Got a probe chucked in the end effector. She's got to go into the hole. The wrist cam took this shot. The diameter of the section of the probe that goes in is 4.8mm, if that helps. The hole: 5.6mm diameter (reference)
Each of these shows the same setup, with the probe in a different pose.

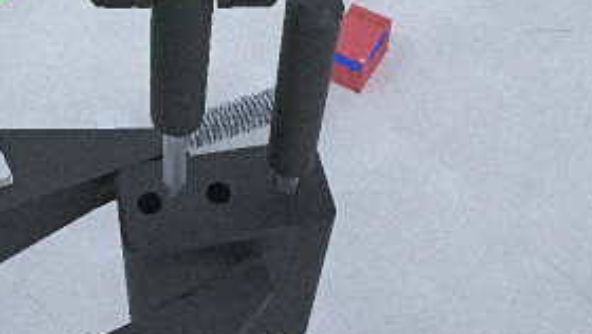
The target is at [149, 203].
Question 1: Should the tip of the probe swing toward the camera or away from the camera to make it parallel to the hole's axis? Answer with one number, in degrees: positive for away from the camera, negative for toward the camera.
0
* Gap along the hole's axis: 6 mm

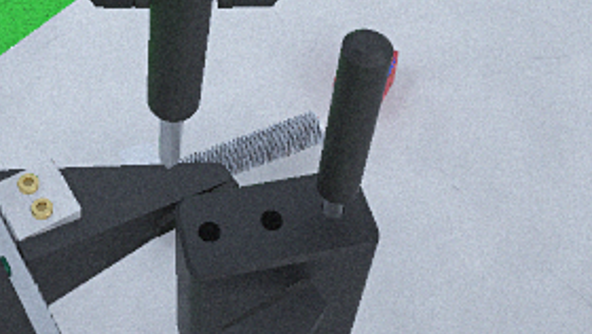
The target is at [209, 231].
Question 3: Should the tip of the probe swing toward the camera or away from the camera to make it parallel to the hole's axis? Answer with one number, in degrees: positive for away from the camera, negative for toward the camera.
-8
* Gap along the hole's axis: 28 mm

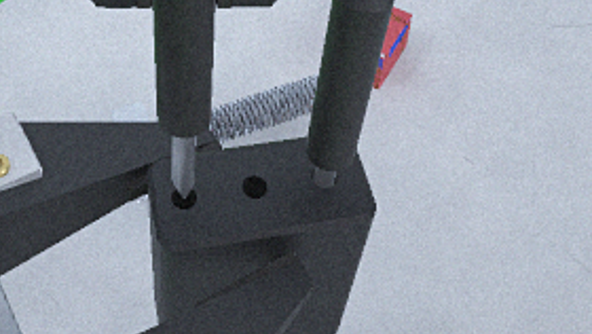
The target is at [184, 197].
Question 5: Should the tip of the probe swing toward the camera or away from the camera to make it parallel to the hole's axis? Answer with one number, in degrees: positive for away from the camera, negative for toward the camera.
0
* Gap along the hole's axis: 0 mm

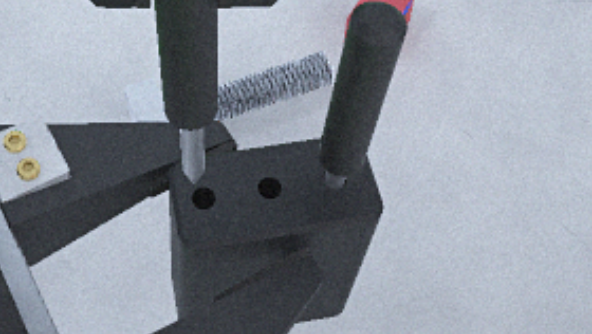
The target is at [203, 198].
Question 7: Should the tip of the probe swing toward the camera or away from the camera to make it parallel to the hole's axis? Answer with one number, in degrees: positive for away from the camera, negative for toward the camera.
+1
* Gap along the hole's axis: 12 mm

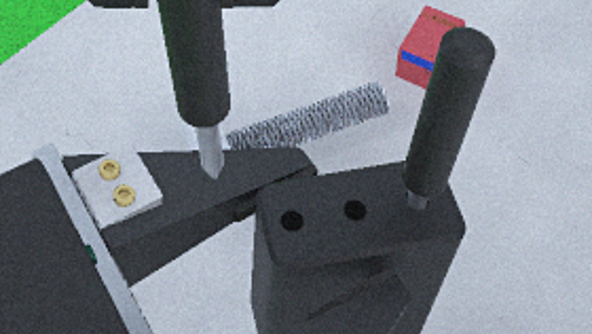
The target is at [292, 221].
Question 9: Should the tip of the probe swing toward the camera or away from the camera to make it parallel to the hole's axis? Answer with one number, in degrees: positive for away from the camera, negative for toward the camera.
-3
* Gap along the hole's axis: 25 mm

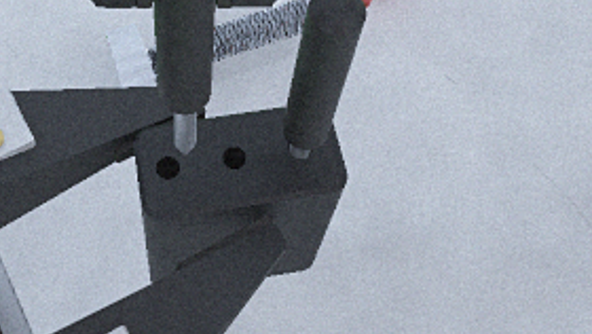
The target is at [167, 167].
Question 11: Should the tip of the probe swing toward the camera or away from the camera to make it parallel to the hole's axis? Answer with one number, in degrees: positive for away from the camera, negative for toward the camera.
0
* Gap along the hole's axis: 8 mm

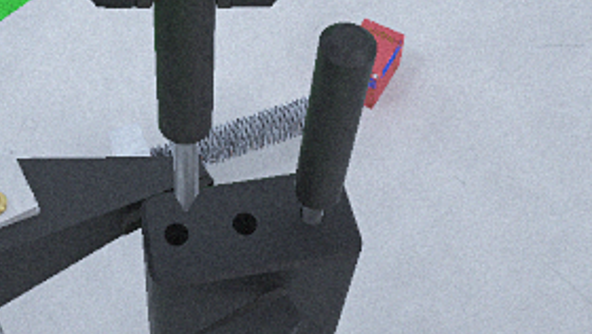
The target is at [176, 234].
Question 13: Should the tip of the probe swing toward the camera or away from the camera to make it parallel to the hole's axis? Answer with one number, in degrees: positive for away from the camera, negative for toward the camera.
+3
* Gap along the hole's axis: 11 mm

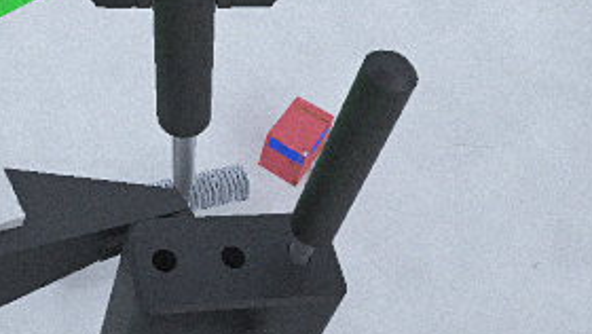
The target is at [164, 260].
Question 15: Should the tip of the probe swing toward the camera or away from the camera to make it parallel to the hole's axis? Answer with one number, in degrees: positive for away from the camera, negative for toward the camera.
-9
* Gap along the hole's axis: 12 mm
